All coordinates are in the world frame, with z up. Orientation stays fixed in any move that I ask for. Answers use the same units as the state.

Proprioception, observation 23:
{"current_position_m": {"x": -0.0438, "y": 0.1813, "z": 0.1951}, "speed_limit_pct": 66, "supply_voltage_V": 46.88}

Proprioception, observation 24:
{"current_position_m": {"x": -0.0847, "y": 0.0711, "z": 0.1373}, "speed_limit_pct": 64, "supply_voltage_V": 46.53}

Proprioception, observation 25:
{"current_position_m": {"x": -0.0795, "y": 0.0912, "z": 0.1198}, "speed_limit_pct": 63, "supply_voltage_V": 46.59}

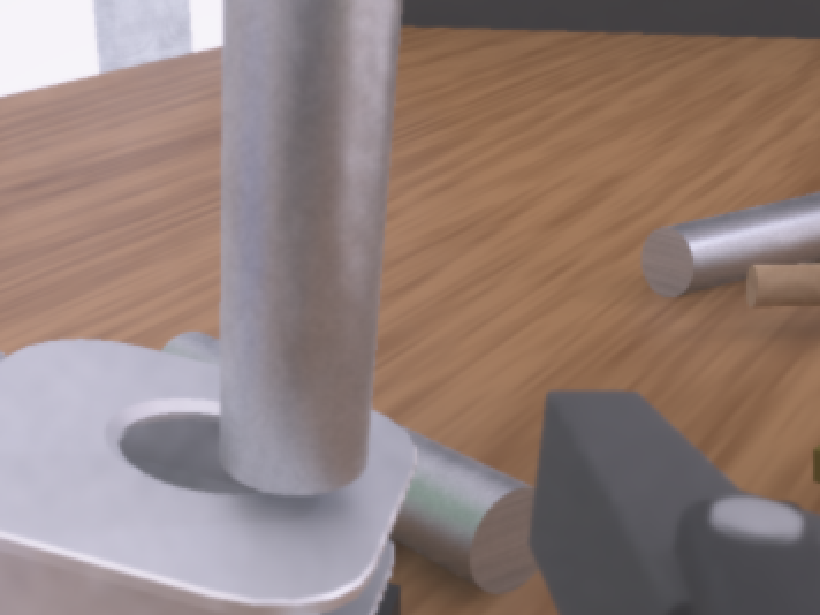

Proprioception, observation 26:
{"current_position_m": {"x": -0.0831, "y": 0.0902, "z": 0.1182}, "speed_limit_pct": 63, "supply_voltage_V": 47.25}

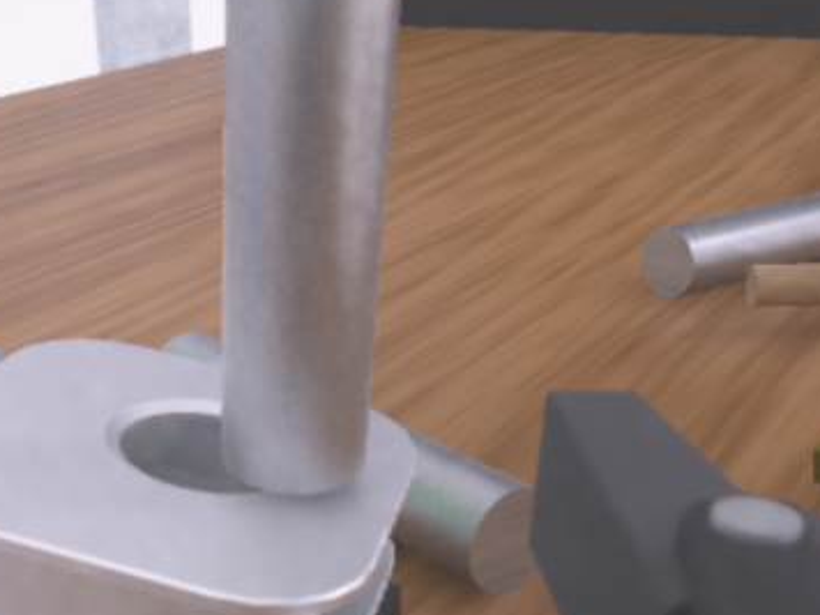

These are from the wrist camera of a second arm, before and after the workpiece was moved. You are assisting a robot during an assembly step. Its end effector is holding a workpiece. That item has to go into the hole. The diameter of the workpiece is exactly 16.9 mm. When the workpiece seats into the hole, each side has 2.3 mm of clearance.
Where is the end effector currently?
{"x": -0.0831, "y": 0.0902, "z": 0.1182}
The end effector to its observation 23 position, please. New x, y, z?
{"x": -0.0438, "y": 0.1813, "z": 0.1951}
